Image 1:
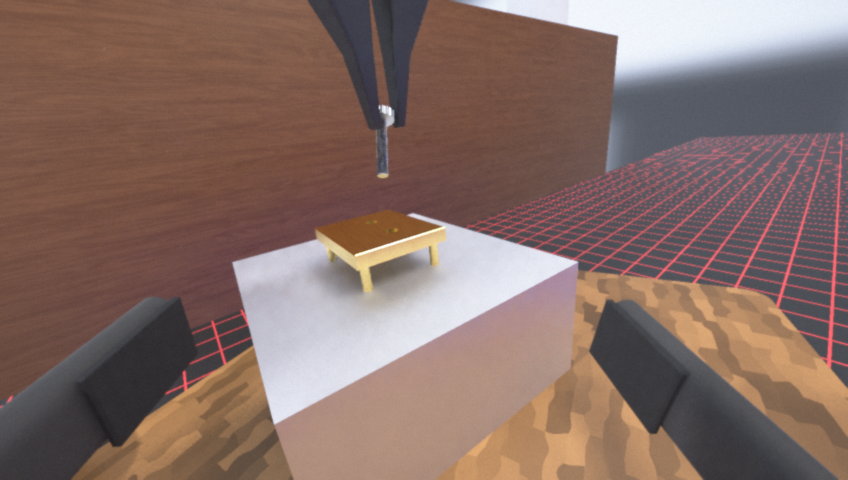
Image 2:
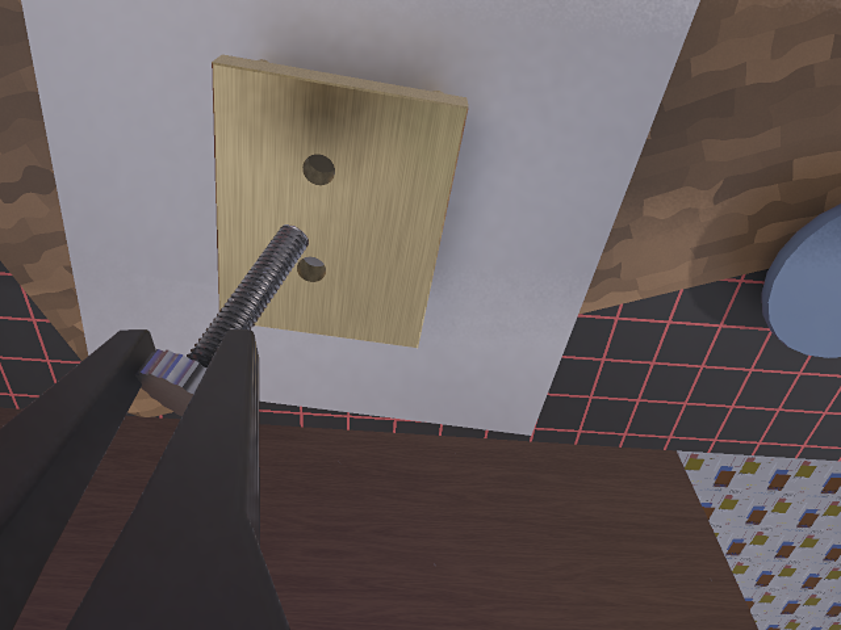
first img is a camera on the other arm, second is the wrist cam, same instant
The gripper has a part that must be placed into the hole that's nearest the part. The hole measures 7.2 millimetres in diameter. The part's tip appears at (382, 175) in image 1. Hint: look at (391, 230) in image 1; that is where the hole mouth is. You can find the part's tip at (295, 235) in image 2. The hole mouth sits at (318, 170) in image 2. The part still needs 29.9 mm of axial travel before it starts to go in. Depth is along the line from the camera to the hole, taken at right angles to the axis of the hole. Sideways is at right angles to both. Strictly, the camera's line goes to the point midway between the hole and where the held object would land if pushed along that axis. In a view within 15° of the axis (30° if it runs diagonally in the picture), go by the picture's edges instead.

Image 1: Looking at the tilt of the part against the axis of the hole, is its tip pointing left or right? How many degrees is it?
left, 6°
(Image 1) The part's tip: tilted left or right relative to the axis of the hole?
left
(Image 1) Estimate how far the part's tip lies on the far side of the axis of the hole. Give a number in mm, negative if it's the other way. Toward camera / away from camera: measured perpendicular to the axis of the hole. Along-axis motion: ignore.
0.7
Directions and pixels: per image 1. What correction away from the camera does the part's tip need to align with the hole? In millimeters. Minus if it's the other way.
-0.7
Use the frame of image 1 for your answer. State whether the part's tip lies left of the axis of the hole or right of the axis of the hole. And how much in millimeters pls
left, 0.6 mm
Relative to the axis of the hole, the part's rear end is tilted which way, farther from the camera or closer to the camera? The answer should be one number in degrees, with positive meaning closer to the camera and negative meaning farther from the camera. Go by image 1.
-28
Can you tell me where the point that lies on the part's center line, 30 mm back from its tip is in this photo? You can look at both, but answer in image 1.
(381, 122)
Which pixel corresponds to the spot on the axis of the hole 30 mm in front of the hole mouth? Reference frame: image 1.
(383, 175)
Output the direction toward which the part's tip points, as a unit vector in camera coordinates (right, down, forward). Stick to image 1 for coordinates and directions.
[0.05, 0.99, -0.16]
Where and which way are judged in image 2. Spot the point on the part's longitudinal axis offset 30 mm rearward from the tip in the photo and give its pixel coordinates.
(200, 370)
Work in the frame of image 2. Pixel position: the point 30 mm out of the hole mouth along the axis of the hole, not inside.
(294, 231)
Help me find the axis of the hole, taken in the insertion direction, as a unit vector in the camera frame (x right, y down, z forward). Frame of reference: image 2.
[0.01, -0.57, 0.82]
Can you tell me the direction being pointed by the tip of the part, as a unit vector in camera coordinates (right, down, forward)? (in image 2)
[0.37, -0.76, 0.53]
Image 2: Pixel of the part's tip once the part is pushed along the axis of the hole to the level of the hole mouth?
(319, 174)
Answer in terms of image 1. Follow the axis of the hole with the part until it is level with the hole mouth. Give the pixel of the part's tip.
(390, 230)
